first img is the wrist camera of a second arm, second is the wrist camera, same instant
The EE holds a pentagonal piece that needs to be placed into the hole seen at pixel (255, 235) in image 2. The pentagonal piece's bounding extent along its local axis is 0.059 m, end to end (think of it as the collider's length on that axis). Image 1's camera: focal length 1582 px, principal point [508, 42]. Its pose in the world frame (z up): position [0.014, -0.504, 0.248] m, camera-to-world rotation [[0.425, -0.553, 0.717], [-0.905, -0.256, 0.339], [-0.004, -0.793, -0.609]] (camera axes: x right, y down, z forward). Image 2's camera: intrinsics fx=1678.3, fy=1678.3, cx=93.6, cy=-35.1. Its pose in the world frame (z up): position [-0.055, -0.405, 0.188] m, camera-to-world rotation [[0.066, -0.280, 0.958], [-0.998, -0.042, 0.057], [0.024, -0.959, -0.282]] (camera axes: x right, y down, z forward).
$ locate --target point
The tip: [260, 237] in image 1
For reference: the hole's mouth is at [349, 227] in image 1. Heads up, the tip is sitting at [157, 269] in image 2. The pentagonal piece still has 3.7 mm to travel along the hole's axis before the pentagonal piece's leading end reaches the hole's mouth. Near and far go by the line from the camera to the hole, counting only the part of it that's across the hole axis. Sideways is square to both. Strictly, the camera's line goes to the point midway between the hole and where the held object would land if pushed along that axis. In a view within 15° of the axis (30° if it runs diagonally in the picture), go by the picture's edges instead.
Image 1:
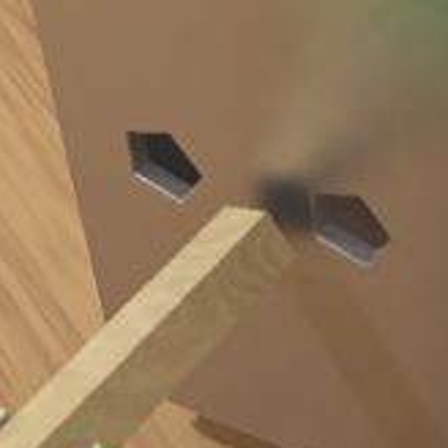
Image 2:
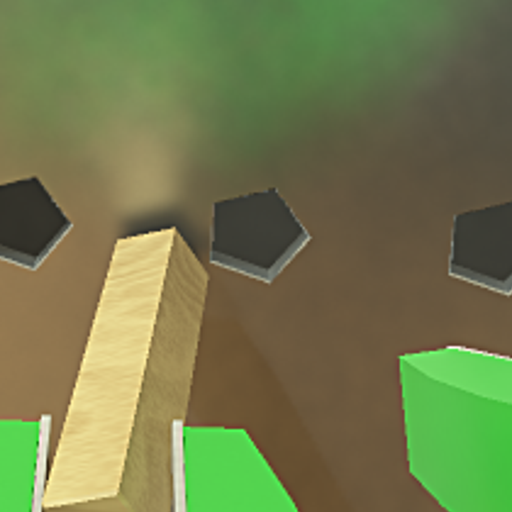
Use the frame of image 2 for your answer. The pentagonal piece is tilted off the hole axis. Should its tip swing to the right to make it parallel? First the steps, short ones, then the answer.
Tip at [157, 269]
50 mm back along its center line: [107, 490]
If it were straight, that would be at [143, 490]
The difference has a component of 35.7 px to the left
At about 9.72 px/mm, that's 35.7 / 9.72 = 3.7 mm
Its tail end leans asin(3.7 / 50) = 4° that way, so its tip points to the right
So: no
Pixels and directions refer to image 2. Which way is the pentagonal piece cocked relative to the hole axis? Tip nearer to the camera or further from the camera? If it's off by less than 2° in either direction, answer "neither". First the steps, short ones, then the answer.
If it were straight, the pentagonal piece would be seen about 27° from end-on
It's seen about 27° from end-on
Its tail end leans 27 - 27 = 0°
So: neither
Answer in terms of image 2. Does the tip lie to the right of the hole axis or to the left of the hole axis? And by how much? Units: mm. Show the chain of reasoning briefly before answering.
Tip at [157, 269], hole at [255, 235]
Gap along the axis ≈ 3.7 mm
Pushed straight in, it lands at [158, 257]
Its miss has a component of 97.0 px to the left
Scale that way ≈ 7.55 px/mm
Offset = 97.0 / 7.55 = 12.8 mm
So: 12.8 mm left
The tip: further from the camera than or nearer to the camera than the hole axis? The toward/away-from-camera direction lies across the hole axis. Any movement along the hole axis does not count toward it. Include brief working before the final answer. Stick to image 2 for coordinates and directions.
Image 2: tip at [157, 269], hole at [255, 235]
Image 1: tip at [260, 237], hole at [349, 227]
Let g be the gap along the axis, d the offset away from image 2's camera, and s the offset to the right in image 2
s ≈ -12.8 mm
In image 2 it looks 3.9 mm out along the axis: 0.43 g + 0.9 d + 0.06 s = 3.9
In image 1 it looks 8.8 mm out along the axis: 0.8 g + 0.51 d - 0.32 s = 8.8
Solving: g = 3.7 mm, d = 3.4 mm
So: further
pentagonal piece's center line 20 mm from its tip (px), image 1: [171, 330]
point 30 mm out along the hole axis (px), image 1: [231, 378]
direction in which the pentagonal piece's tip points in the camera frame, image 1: [0.49, -0.54, 0.69]
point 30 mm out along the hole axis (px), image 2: [262, 348]
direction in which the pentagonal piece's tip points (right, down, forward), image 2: [0.14, -0.28, 0.95]
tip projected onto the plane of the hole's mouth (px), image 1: [274, 221]
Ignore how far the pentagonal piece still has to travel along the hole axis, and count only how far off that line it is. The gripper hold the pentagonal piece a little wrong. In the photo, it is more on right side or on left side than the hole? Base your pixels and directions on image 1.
Left side
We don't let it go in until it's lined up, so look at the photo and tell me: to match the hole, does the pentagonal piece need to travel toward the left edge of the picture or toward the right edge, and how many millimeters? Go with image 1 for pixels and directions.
Toward the right edge, 8.9 mm
